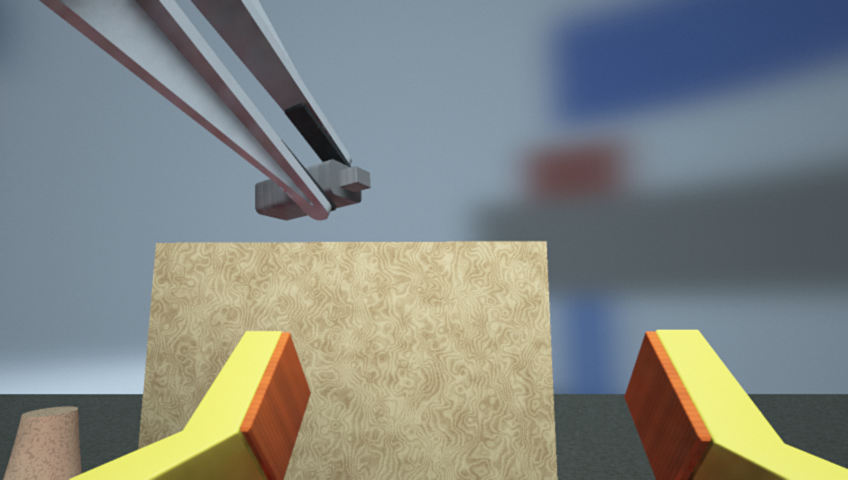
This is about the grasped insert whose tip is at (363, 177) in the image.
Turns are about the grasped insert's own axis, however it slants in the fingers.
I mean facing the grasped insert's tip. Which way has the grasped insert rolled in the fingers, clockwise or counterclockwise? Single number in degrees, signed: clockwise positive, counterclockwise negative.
-32
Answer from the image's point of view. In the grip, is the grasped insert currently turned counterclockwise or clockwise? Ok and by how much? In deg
32° counterclockwise
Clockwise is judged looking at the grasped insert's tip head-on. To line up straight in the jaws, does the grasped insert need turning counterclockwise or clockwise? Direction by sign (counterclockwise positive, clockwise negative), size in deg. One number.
-32
